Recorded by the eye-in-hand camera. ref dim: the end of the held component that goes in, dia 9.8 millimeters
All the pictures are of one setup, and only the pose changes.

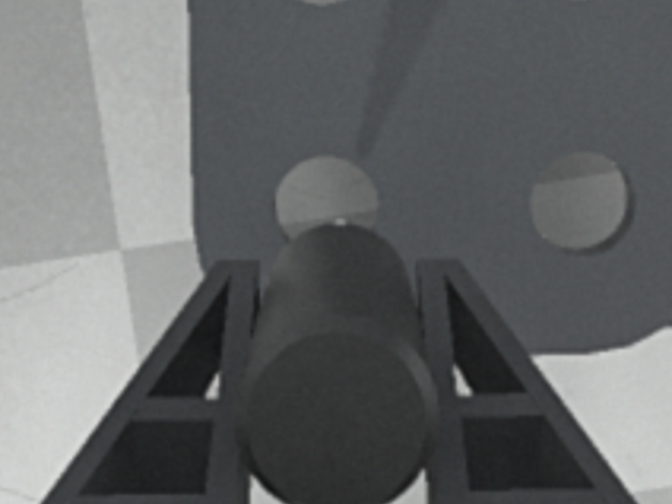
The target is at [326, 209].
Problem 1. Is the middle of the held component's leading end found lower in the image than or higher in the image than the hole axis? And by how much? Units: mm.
lower, 1 mm
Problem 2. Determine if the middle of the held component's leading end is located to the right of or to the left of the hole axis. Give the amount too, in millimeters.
right, 2 mm
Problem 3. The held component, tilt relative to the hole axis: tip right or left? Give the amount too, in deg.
0.0 degrees
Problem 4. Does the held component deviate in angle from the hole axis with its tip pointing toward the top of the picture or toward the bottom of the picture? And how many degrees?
0.0 degrees
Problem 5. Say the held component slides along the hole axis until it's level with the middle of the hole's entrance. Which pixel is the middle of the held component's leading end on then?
[340, 214]

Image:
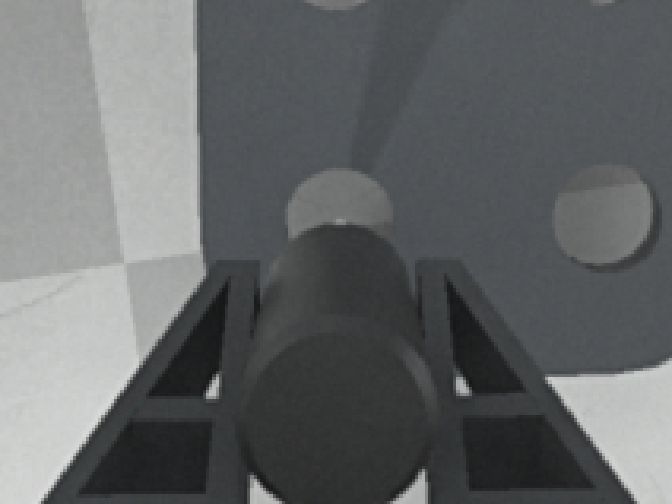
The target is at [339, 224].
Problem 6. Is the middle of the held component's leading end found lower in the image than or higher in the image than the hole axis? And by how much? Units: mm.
0 mm
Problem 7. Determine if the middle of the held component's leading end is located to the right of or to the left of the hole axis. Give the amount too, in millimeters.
0 mm
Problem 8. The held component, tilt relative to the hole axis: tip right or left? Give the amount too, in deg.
0.0 degrees
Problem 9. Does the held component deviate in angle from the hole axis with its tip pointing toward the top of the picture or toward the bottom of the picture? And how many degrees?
0.0 degrees
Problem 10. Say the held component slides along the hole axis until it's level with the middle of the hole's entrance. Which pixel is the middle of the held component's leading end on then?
[339, 224]

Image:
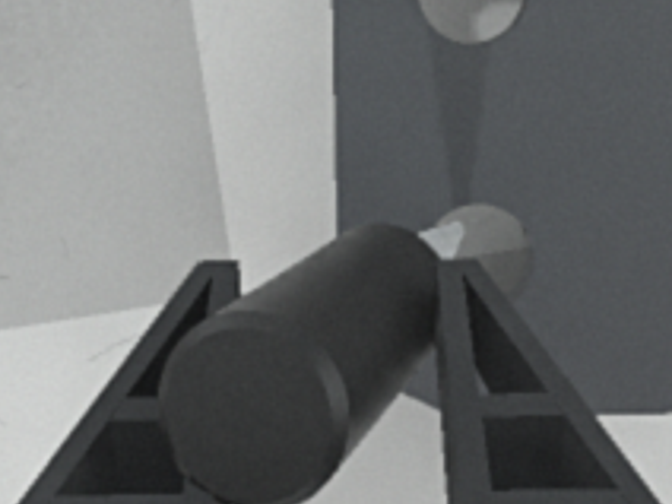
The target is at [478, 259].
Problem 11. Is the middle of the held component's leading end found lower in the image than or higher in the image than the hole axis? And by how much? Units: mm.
higher, 5 mm
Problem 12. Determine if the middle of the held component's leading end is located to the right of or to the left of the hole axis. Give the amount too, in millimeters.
left, 3 mm
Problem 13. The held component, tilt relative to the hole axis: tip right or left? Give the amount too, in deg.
right, 16.1 degrees
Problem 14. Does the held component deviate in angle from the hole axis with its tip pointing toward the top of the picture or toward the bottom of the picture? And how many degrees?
0.0 degrees
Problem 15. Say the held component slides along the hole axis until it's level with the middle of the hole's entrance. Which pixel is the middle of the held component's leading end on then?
[455, 226]

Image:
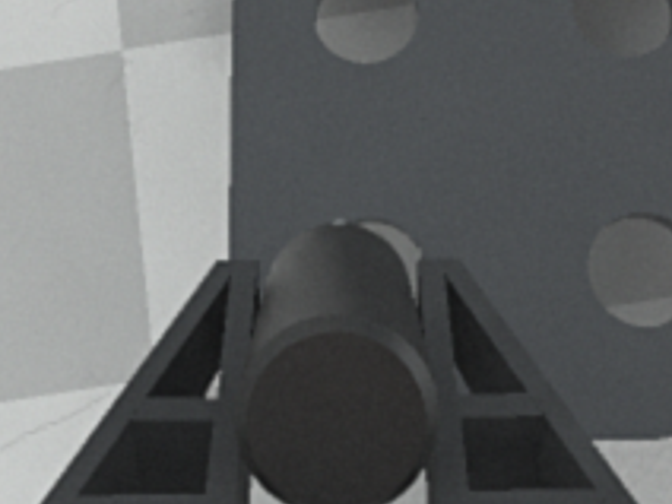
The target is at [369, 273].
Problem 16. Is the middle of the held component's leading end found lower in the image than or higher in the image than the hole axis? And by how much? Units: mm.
higher, 6 mm
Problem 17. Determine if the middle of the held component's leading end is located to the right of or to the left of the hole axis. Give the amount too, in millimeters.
left, 4 mm
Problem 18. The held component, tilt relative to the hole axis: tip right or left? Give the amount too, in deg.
left, 3.0 degrees
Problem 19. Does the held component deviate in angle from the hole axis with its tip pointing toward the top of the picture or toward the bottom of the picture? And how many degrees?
up, 16.8 degrees
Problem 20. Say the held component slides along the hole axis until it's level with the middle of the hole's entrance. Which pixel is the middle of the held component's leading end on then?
[340, 229]

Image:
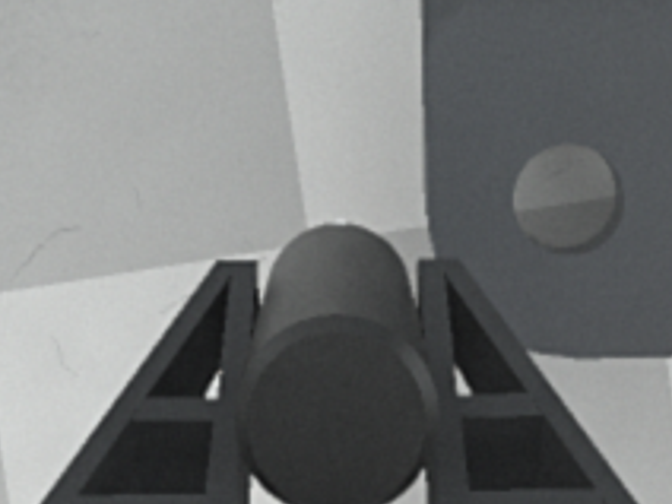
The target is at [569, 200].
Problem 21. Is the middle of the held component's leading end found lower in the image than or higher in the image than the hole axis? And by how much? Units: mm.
lower, 4 mm
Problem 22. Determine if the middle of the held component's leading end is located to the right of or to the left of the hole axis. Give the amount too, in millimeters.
left, 30 mm
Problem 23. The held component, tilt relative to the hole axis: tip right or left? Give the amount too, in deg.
0.0 degrees
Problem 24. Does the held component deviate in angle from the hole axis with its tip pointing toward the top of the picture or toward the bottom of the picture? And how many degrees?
0.0 degrees
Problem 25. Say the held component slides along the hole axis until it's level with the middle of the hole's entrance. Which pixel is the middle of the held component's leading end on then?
[339, 227]

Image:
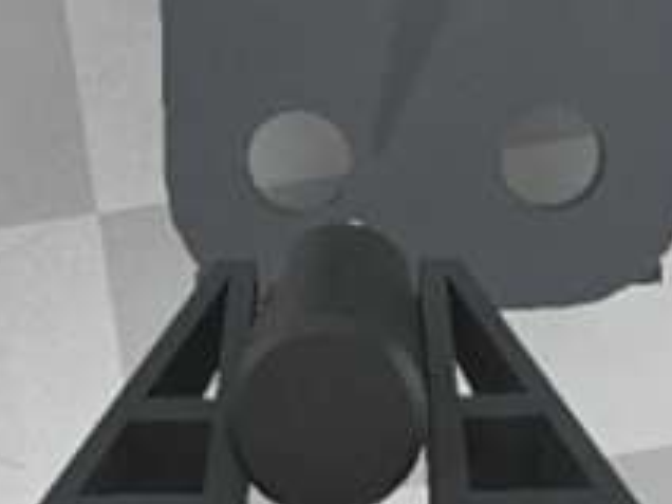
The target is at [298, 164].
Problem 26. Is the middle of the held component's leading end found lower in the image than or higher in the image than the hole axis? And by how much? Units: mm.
lower, 7 mm
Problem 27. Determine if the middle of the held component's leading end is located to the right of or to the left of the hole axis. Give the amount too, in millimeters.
right, 8 mm
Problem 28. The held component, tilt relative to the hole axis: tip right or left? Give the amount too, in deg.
right, 1.9 degrees
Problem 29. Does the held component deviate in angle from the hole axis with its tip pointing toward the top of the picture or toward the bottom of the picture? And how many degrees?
up, 0.1 degrees
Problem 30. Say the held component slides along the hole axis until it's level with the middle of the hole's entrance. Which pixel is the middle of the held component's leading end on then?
[353, 214]

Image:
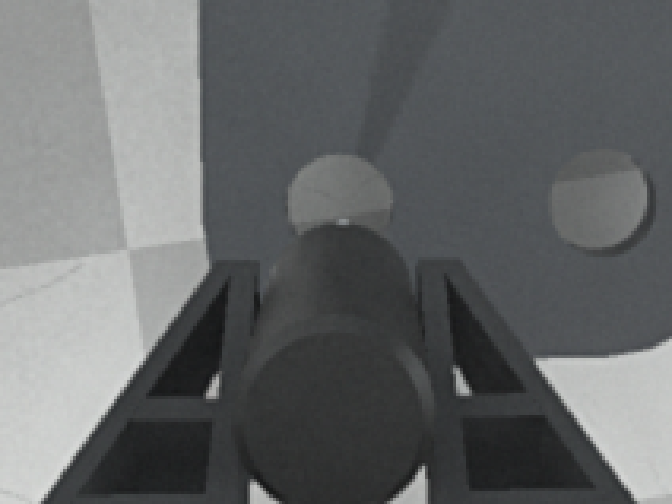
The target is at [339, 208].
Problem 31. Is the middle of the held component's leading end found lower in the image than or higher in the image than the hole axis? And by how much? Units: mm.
lower, 2 mm
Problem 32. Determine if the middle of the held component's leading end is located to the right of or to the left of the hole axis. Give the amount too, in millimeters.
right, 1 mm
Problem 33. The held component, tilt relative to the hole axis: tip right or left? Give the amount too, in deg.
right, 0.4 degrees
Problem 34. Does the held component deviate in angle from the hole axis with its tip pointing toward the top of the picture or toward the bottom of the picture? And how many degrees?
0.0 degrees
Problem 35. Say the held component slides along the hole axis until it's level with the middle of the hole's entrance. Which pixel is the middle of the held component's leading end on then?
[343, 219]

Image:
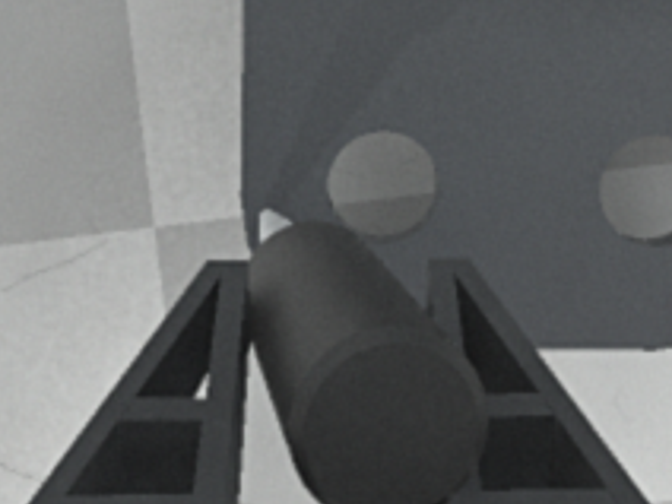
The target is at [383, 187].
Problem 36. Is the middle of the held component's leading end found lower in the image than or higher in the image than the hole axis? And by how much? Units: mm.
lower, 4 mm
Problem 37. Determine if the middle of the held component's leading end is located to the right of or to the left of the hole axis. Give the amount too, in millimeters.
left, 15 mm
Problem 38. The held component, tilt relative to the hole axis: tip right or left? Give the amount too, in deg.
left, 9.9 degrees
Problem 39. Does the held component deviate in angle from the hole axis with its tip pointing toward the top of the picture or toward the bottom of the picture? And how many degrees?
up, 1.8 degrees
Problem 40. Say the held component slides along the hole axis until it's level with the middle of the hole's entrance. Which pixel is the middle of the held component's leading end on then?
[267, 216]
